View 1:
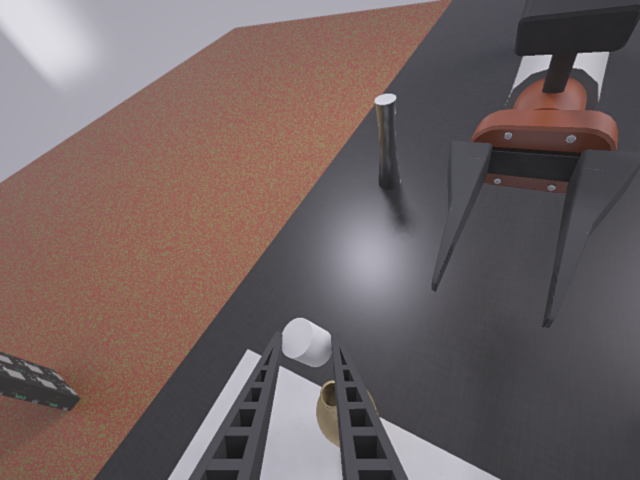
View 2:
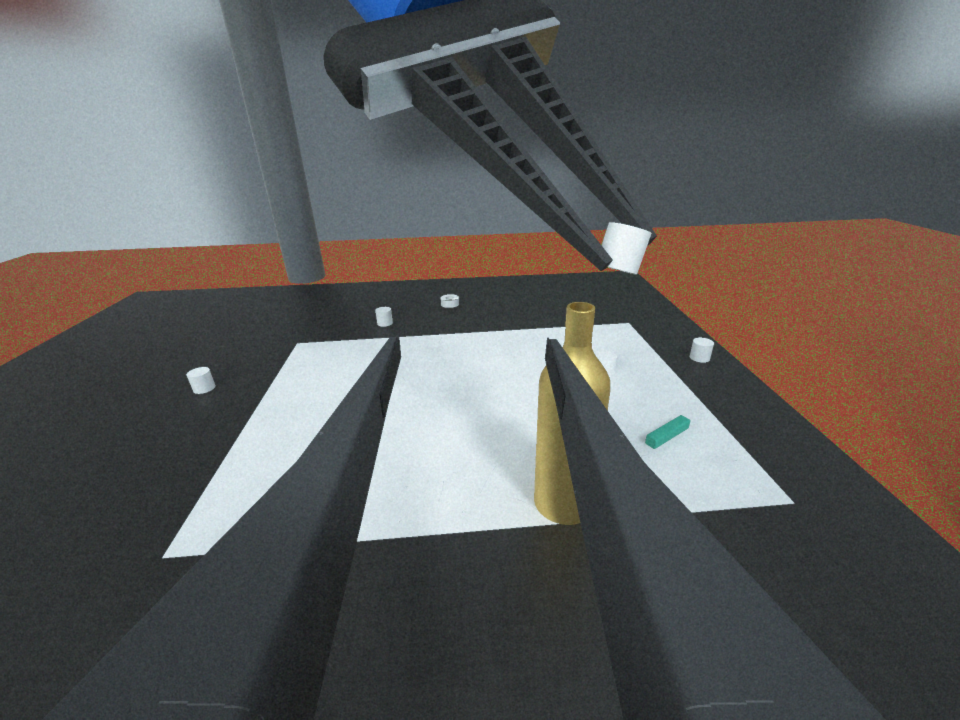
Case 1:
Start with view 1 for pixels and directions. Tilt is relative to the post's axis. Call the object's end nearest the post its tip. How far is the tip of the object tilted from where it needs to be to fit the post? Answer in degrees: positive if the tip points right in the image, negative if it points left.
+21°
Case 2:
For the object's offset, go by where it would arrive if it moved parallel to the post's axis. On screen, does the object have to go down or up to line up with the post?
Down
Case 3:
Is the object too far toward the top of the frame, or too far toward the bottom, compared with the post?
Too far toward the top
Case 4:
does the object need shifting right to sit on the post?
yes
